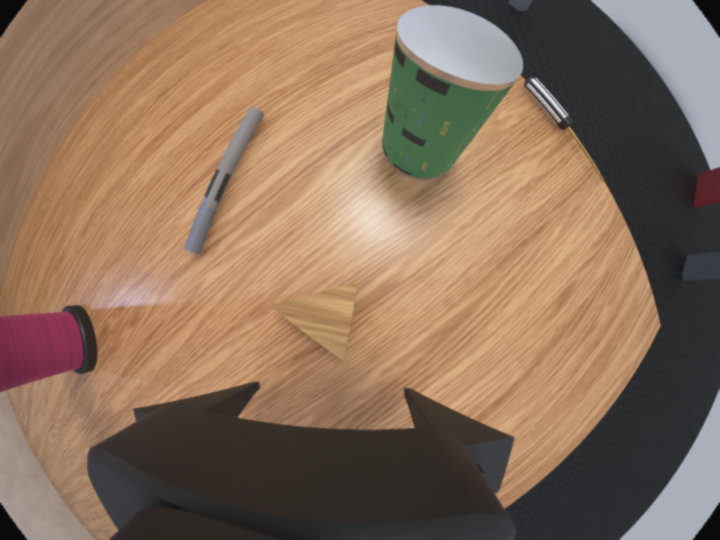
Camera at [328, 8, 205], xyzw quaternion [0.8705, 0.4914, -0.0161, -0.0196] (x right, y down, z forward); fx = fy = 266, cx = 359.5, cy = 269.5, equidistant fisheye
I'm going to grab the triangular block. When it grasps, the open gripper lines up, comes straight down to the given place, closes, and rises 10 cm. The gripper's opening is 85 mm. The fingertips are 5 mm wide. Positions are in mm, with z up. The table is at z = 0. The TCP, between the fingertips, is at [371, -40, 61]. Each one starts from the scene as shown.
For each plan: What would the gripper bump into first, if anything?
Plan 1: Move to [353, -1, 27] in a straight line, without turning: The triangular block
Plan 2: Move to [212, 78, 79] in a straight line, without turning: The can
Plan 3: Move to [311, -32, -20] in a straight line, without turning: The table
